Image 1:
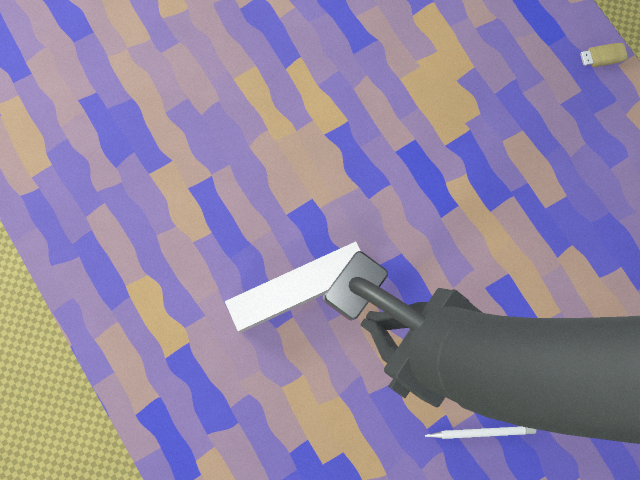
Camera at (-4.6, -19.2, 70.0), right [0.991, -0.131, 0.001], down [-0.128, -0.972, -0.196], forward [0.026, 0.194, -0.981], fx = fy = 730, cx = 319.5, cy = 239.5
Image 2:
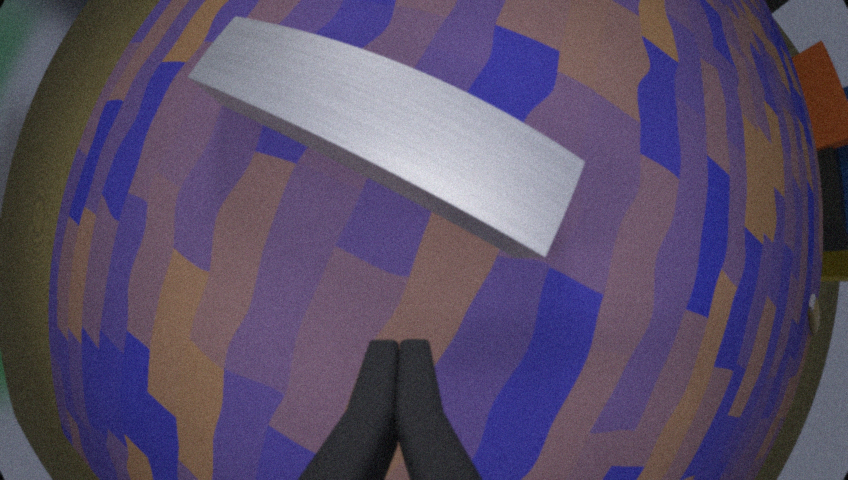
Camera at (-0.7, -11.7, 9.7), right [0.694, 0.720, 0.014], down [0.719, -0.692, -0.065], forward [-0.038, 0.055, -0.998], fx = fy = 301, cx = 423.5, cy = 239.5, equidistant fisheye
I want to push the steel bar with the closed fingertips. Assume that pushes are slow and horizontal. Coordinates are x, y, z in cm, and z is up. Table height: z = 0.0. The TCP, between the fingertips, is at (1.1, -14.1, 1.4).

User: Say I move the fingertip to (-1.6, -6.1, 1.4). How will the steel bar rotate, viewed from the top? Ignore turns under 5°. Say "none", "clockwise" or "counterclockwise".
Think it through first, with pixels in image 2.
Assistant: The push goes from (400, 362) to (526, 115).
In image 2, it goes mostly up.
The center of mass is at (356, 112).
The push's line passes right of the center of mass.
Pushing up, right of the center of mass, turns it counterclockwise.
Answer: counterclockwise
